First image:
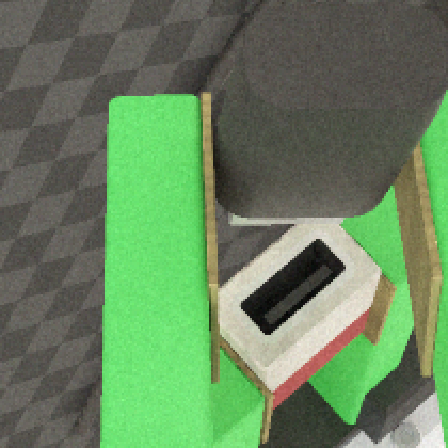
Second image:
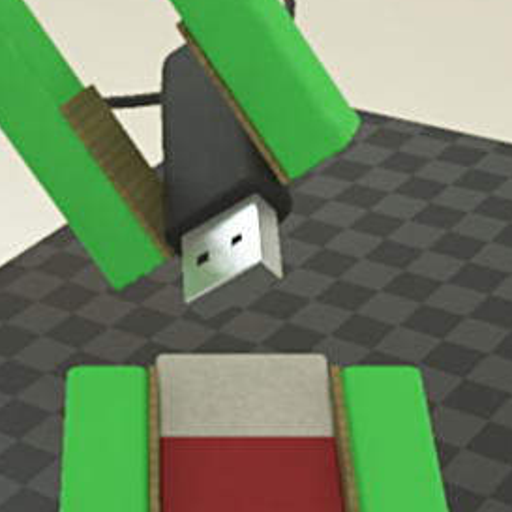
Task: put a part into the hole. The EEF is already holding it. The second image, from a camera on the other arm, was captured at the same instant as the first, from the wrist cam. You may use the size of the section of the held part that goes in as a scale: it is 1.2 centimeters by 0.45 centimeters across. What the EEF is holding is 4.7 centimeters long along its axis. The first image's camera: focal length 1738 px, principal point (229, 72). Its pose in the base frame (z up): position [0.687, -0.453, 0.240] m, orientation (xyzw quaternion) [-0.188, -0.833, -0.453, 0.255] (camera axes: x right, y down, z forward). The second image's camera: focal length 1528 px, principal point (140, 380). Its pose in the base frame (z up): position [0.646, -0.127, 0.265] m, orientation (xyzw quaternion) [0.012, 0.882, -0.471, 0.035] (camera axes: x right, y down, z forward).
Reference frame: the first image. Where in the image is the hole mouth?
(293, 286)
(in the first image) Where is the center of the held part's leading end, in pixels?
(285, 204)
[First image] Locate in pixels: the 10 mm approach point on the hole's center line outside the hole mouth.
(297, 259)
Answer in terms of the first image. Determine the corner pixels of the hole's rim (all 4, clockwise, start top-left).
(238, 305), (318, 236), (348, 268), (267, 337)
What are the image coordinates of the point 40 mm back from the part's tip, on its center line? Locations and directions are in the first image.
(336, 84)
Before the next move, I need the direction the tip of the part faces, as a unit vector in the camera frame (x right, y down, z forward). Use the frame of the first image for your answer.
[-0.08, 0.32, 0.94]
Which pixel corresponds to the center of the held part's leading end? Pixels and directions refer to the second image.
(233, 291)
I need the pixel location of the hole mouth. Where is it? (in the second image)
(239, 388)
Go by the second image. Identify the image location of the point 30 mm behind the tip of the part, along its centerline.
(221, 132)
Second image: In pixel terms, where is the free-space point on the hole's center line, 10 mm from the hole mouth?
(235, 330)
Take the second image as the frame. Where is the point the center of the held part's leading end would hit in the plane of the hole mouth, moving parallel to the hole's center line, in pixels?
(241, 408)
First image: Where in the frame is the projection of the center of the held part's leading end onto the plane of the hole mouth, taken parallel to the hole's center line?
(277, 265)
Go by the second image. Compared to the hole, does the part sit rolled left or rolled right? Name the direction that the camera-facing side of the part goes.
left
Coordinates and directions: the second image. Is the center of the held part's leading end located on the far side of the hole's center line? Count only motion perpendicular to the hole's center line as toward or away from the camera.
yes
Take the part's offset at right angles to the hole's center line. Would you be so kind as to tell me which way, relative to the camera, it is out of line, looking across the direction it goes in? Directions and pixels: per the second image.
Away from the camera
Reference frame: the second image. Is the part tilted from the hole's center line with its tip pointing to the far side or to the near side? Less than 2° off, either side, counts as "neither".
far side
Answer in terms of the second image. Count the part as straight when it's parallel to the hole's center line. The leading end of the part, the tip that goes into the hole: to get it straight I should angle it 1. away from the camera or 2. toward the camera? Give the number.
2
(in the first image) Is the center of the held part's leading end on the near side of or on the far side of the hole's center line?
far side
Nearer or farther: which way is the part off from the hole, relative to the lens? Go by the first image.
Farther
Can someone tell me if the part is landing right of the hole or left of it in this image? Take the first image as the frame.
It's landing left of it.
